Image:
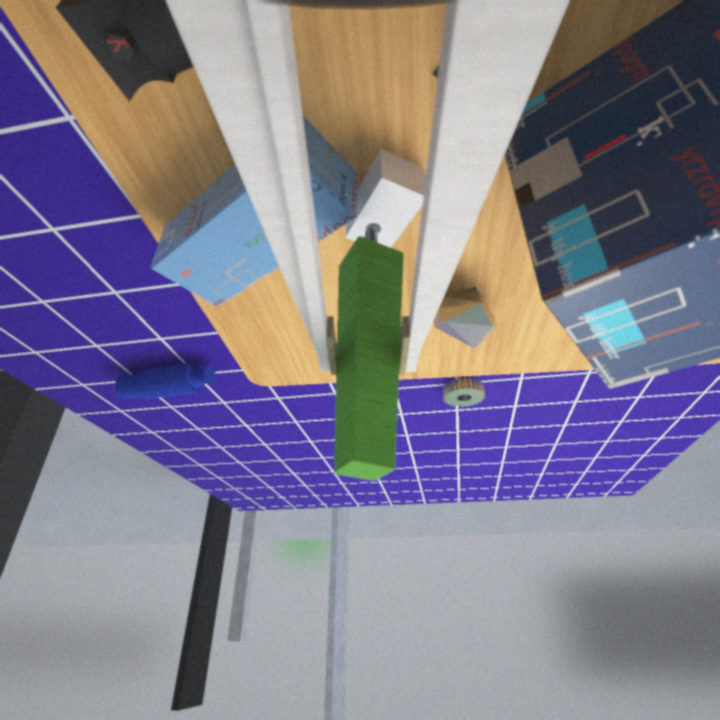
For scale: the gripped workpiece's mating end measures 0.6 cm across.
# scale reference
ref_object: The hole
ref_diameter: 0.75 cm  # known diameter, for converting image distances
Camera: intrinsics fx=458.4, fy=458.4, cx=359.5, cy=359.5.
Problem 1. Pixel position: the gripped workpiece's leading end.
(371, 231)
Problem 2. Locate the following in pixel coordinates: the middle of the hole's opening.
(373, 228)
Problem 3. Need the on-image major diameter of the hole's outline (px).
16
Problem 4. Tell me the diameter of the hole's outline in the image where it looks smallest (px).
12
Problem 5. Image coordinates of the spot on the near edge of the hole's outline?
(373, 222)
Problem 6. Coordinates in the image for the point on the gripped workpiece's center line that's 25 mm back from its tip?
(370, 274)
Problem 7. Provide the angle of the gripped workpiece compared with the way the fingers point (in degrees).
91
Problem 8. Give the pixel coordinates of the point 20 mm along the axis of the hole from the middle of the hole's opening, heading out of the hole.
(373, 260)
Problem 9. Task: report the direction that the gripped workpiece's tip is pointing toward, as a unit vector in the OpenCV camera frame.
[0.04, -0.86, 0.52]
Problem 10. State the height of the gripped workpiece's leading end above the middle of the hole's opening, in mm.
8.9
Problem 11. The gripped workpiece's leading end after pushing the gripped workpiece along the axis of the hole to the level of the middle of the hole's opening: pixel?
(371, 218)
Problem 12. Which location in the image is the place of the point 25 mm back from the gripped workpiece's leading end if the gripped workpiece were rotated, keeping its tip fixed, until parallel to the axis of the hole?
(371, 273)
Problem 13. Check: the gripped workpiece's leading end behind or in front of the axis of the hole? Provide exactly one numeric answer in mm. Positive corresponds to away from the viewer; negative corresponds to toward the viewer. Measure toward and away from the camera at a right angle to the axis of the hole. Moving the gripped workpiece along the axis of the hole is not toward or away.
-6.4
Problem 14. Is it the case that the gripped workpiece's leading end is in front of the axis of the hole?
Yes
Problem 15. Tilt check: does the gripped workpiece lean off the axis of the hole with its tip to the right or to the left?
Right
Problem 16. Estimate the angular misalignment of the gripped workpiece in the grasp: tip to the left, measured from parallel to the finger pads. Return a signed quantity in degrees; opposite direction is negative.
-2
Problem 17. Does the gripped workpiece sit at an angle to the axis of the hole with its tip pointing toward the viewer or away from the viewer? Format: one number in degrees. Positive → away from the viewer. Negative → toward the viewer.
-1
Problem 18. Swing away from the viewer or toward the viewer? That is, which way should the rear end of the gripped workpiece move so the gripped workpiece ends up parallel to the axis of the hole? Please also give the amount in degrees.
1 degree toward
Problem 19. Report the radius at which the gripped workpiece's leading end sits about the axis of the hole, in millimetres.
6.5
